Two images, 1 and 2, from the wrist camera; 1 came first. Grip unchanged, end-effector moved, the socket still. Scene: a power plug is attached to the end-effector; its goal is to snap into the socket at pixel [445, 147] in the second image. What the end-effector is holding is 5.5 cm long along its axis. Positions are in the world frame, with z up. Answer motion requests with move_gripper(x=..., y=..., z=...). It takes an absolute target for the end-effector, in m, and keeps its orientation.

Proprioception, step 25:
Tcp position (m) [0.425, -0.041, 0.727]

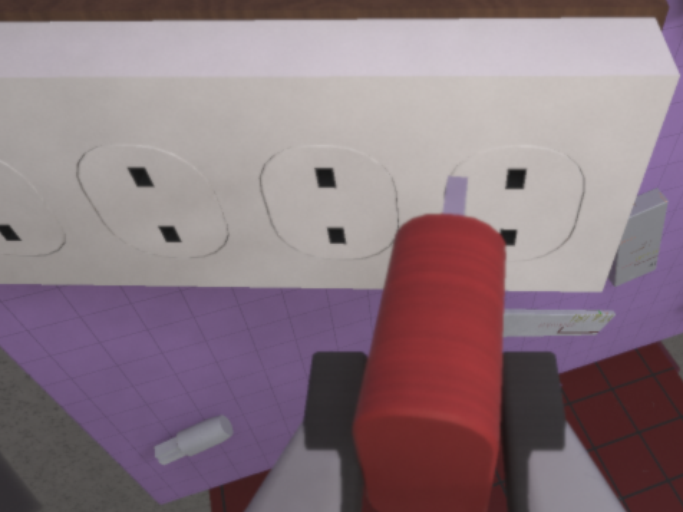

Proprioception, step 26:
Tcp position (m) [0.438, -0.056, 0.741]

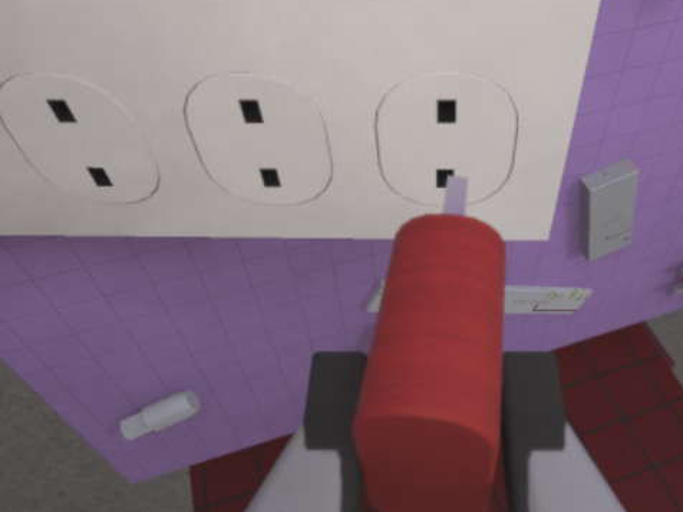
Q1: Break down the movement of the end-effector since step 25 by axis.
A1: [0.013, -0.015, 0.014]
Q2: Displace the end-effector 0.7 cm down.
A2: move_gripper(x=0.438, y=-0.056, z=0.734)
